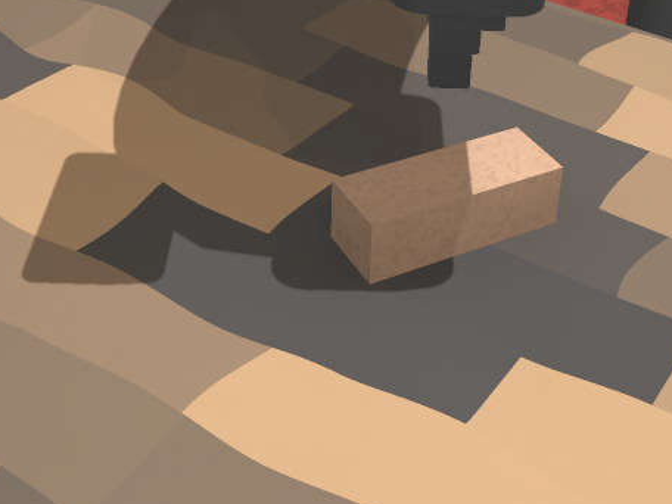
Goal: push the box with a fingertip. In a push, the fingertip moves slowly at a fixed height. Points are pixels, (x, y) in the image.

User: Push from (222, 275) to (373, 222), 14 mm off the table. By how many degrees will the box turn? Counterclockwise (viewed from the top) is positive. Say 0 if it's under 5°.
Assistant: 0
